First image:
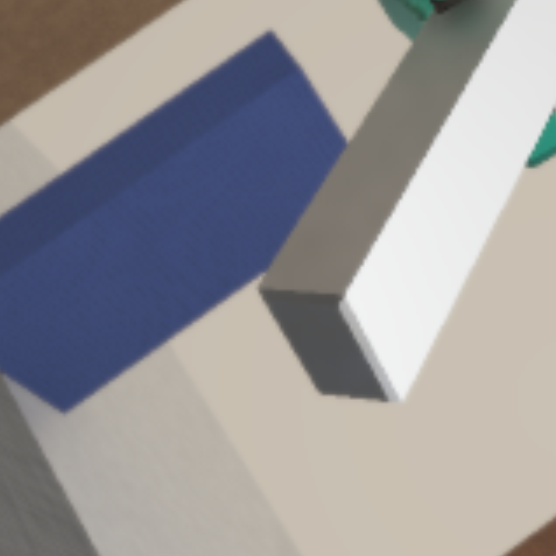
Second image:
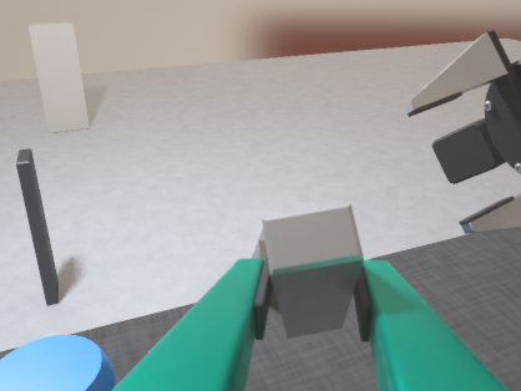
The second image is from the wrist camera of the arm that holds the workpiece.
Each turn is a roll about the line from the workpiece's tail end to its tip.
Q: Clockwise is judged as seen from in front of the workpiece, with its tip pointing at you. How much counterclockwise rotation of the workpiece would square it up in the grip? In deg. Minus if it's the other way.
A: 11

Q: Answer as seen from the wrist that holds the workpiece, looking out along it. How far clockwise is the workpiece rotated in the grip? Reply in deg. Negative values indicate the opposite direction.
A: -11
